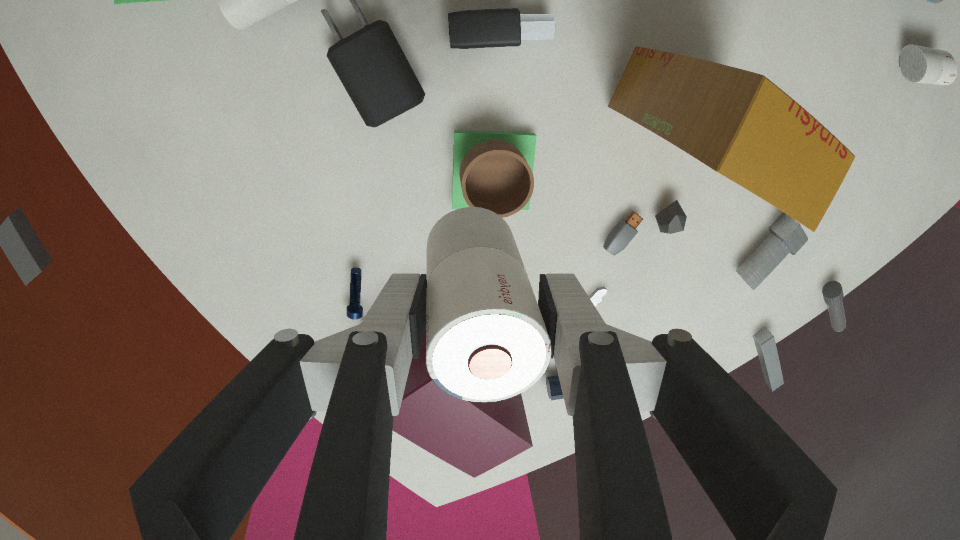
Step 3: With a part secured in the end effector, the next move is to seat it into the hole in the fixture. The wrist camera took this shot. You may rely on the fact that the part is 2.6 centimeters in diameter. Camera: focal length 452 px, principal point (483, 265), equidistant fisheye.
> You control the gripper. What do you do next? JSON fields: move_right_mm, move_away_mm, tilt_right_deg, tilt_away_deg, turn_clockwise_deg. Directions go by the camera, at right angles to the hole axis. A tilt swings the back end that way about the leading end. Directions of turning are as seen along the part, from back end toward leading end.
{"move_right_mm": 15.1, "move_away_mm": 9.4, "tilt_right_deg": 0, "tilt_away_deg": 0, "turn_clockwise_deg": 0}
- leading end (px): (470, 246)
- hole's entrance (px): (498, 185)
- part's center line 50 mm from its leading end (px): (489, 360)
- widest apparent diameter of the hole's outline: 65 px
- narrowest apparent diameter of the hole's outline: 60 px
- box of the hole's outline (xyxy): [465, 153, 530, 214]
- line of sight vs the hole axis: 22 degrees
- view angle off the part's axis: 28 degrees
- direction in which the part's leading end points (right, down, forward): [-0.10, -0.50, 0.86]
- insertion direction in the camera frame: [-0.10, -0.50, 0.86]
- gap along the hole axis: 66.6 mm
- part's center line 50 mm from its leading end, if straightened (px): (488, 361)
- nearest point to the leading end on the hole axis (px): (525, 260)
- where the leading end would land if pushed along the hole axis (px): (459, 174)
